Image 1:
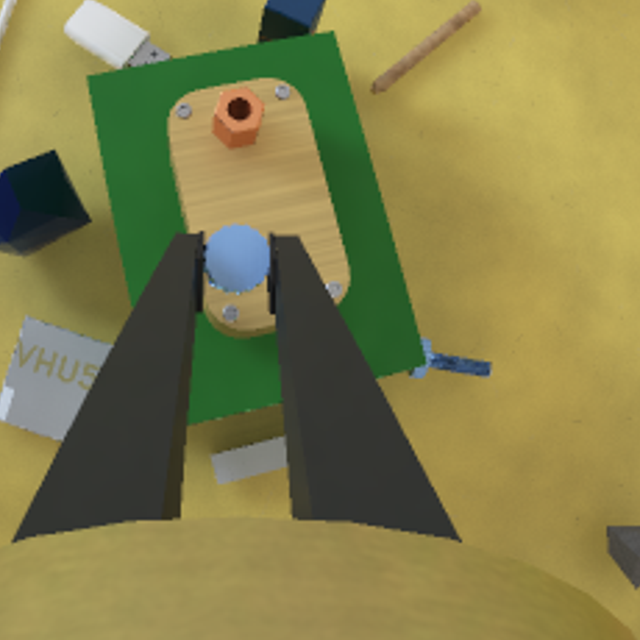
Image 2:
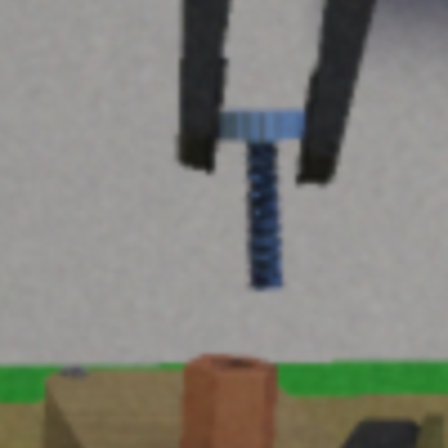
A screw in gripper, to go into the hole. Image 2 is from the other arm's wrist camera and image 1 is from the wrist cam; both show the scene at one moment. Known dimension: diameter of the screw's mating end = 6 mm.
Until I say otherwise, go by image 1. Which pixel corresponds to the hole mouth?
[239, 109]

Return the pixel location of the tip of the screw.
[219, 277]

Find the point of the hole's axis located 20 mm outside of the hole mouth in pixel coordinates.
[244, 78]

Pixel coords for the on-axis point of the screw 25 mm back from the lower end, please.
[235, 260]

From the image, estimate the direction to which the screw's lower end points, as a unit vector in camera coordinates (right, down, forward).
[-0.24, 0.21, 0.95]

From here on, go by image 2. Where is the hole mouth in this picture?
[231, 363]

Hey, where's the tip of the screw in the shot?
[265, 287]

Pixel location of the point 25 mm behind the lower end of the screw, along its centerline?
[261, 134]

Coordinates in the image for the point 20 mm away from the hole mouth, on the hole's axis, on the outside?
[241, 221]

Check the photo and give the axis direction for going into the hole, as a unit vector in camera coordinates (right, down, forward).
[-0.10, 0.98, 0.16]

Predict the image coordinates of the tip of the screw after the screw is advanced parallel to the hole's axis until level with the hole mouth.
[264, 309]

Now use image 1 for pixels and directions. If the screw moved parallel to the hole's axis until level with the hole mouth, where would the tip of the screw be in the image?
[218, 279]

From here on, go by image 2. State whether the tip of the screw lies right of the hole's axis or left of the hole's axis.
Right

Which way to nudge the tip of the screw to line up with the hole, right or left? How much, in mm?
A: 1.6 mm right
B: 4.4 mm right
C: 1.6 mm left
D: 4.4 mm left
D

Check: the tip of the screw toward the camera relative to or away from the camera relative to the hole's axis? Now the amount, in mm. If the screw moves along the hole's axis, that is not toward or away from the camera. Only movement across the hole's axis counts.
Away, 44.9 mm

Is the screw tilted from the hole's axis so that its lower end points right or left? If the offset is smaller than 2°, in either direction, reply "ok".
Right

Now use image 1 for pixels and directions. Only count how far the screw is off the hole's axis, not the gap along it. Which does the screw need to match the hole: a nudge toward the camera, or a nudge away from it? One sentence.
It needs a nudge away from the camera.

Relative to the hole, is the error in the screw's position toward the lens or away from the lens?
Toward the lens
